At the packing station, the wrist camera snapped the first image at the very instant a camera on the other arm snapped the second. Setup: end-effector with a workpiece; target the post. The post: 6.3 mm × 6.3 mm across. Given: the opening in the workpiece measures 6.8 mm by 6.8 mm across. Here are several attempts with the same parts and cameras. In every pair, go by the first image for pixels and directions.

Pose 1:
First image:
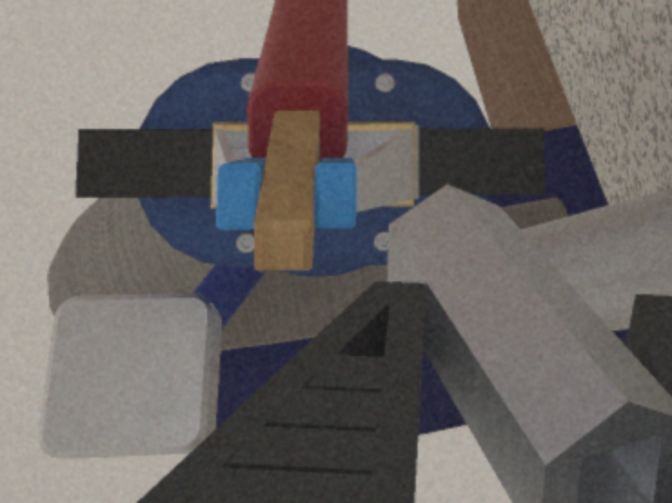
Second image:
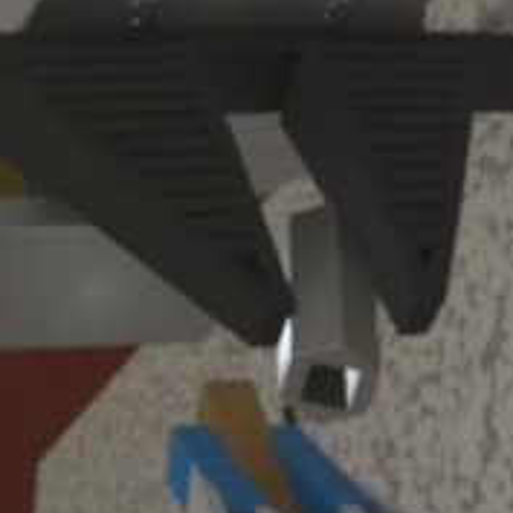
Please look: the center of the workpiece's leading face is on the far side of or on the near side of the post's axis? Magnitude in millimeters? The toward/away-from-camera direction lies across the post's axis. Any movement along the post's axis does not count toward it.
3 mm to the near side
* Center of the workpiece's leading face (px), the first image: [443, 244]

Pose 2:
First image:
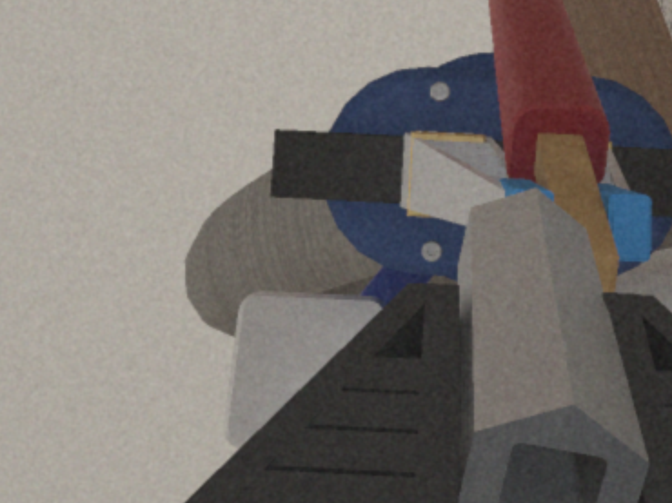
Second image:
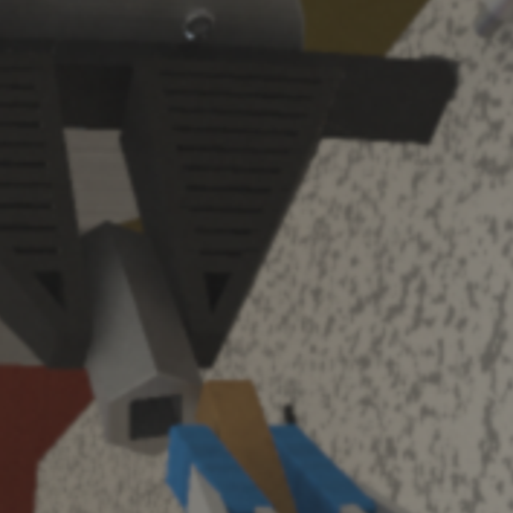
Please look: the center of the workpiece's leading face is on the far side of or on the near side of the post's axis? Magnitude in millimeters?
6 mm to the near side
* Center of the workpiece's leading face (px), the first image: [521, 247]

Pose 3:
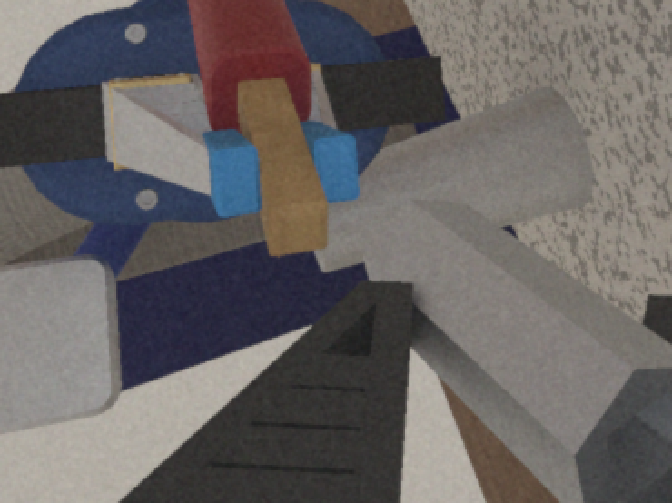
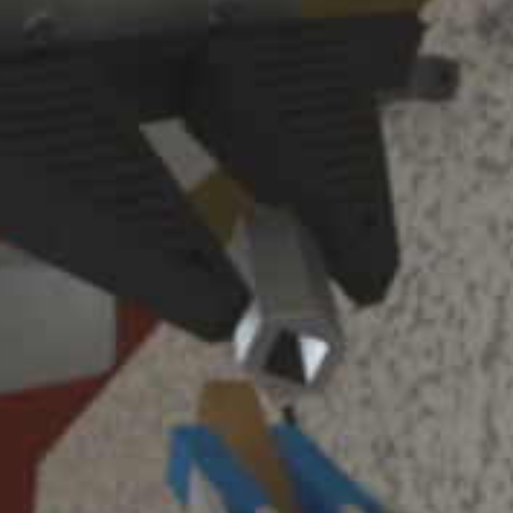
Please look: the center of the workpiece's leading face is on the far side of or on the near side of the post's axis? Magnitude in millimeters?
3 mm to the far side
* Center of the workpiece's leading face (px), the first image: [420, 256]

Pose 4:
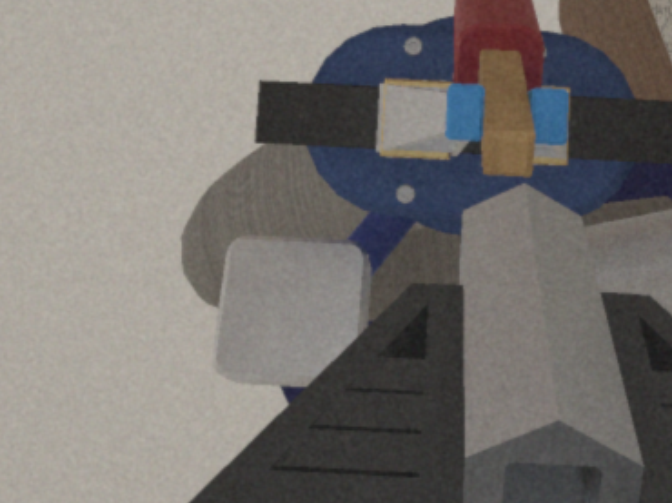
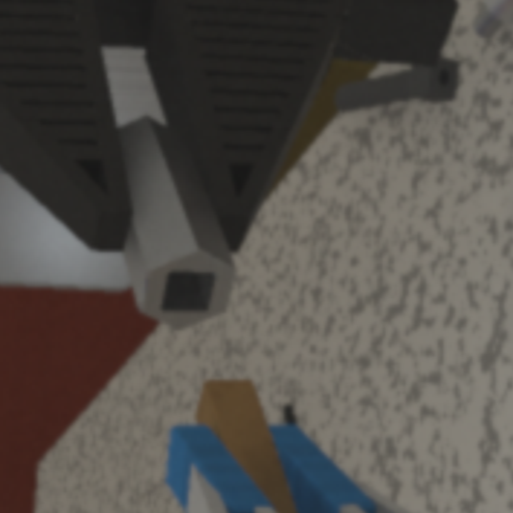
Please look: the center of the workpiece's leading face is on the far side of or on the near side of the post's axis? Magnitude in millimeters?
0 mm
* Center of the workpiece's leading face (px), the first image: [519, 242]
